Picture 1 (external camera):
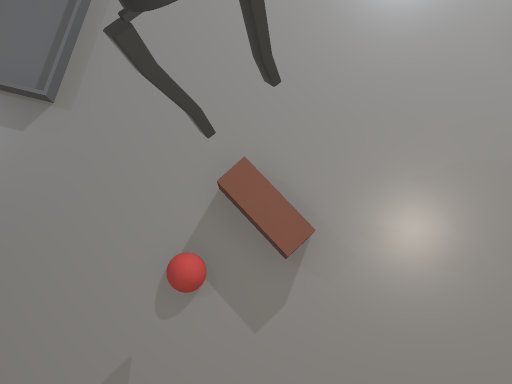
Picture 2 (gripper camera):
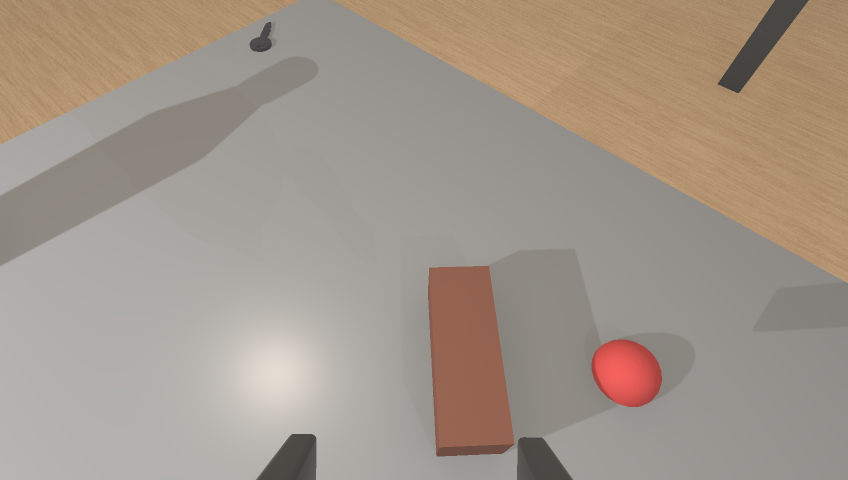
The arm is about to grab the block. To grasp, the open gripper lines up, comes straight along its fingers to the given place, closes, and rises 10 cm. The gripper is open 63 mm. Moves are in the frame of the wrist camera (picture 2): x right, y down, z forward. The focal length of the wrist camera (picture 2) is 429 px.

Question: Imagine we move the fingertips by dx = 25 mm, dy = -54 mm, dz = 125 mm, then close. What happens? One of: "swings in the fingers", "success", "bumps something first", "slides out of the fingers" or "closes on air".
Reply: closes on air
